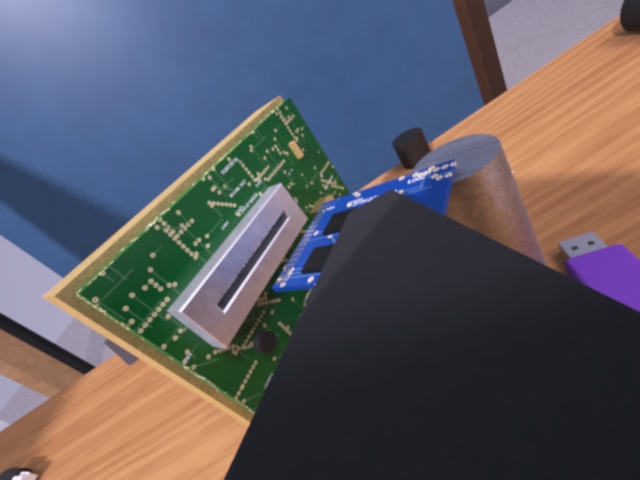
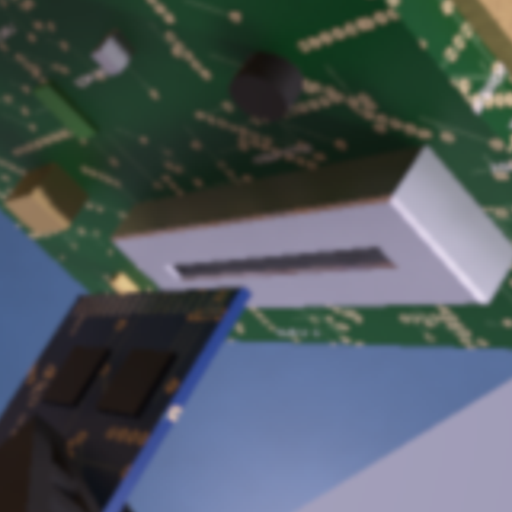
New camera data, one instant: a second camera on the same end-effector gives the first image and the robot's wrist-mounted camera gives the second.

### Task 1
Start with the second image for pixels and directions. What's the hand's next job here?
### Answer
Swing the gripped circuit board's rear end 2 degrees to the left, pivoting on its leading end. Move the gripped circuit board 9 mm to the right and 5 mm nearer to the camera. Then slide it straight in.
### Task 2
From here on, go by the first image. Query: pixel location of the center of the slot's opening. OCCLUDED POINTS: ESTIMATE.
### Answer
[257, 255]
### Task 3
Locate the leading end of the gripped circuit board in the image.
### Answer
[302, 242]
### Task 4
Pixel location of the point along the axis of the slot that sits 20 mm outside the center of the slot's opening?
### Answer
[306, 247]
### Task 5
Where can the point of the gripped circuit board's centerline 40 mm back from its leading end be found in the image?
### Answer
[427, 213]
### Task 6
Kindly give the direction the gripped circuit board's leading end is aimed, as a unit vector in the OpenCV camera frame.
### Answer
[-0.72, 0.16, 0.67]
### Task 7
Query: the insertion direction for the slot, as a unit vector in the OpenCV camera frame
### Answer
[-0.75, 0.13, 0.65]
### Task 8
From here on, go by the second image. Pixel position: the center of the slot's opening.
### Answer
[263, 266]
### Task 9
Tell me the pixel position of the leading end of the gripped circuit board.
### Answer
[154, 293]
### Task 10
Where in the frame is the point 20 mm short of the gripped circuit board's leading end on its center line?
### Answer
[74, 419]
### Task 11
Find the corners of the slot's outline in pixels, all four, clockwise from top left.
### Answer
[167, 267], [377, 249], [391, 265], [180, 279]
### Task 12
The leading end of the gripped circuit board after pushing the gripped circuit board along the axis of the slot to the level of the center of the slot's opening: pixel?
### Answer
[189, 243]
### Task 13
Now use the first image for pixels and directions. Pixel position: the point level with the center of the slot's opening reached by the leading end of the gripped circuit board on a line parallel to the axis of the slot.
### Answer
[283, 245]
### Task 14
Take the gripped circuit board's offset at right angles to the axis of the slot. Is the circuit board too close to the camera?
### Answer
No.
